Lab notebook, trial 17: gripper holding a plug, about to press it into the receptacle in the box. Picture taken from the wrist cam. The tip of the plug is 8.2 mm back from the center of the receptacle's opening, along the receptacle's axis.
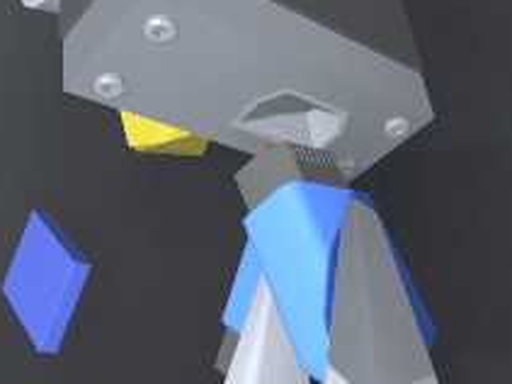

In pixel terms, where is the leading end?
[289, 163]
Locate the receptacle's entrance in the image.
[296, 121]
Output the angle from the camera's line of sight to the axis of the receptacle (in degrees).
54°
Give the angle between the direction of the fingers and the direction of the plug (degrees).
27°
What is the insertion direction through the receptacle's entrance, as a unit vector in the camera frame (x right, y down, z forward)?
[-0.17, -0.82, 0.54]
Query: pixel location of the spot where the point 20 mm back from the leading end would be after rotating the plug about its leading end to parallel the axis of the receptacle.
[306, 259]
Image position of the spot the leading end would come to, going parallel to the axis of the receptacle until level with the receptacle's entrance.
[282, 127]
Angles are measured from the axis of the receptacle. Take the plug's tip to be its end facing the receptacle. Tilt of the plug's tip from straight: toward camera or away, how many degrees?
Toward, 5°
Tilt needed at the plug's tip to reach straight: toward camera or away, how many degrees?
Away, 5°
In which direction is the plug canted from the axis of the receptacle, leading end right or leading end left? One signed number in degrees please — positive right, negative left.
-12
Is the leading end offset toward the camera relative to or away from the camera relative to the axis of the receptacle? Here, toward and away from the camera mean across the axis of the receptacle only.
Away
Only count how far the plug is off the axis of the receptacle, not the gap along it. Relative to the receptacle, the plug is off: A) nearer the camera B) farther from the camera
B
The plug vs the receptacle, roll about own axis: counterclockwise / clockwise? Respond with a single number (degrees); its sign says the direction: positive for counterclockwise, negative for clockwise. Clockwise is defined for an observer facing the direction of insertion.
-5
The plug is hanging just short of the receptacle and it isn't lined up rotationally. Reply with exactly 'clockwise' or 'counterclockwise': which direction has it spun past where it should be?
clockwise
